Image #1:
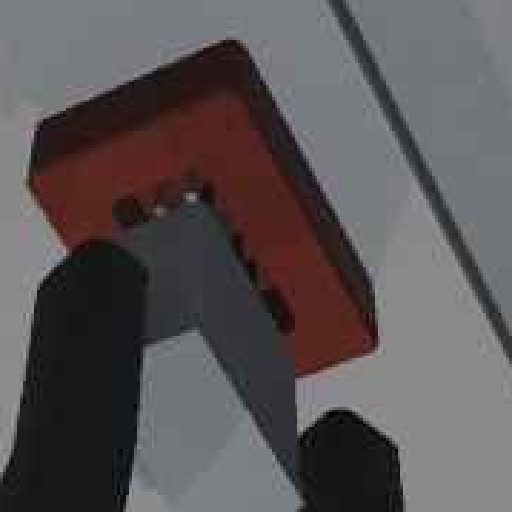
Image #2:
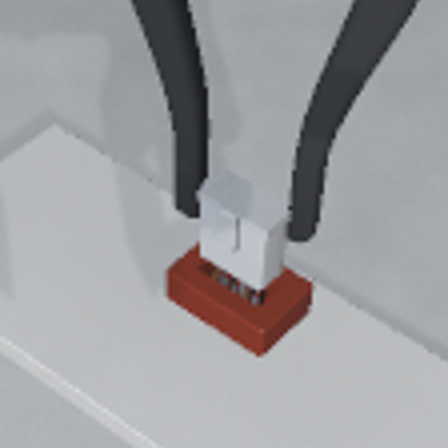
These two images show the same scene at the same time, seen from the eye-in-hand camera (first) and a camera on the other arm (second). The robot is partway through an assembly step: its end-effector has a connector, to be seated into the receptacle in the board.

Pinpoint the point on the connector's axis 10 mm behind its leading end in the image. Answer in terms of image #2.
(242, 224)
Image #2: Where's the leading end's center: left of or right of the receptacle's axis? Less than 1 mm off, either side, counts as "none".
none
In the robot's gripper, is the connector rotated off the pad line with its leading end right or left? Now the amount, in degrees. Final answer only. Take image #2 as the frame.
0 degrees
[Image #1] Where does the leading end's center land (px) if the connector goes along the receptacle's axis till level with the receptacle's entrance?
(204, 268)
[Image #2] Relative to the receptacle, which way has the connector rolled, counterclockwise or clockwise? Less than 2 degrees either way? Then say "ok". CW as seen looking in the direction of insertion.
ok
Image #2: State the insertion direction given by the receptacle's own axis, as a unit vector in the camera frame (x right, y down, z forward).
[-0.02, 0.53, 0.85]
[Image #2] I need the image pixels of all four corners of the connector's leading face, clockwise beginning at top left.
(197, 254), (221, 234), (283, 271), (259, 292)
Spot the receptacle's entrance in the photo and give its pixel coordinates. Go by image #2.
(239, 276)
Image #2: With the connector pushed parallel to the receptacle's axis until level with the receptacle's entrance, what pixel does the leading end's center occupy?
(239, 277)
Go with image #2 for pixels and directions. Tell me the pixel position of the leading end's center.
(240, 262)
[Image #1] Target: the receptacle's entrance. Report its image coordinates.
(205, 267)
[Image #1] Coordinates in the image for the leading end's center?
(203, 299)
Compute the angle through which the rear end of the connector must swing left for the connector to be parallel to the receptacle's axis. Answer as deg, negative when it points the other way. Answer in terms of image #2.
0
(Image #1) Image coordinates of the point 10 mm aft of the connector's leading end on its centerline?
(201, 385)
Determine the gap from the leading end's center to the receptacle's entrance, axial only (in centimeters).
0.39
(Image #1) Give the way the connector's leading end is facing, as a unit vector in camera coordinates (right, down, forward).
[0.10, -0.60, 0.80]
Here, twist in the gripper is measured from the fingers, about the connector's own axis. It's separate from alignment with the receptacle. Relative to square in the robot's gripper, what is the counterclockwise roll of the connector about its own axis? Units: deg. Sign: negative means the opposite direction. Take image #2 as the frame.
-23
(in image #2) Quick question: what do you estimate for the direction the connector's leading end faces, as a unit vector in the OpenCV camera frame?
[-0.02, 0.53, 0.85]
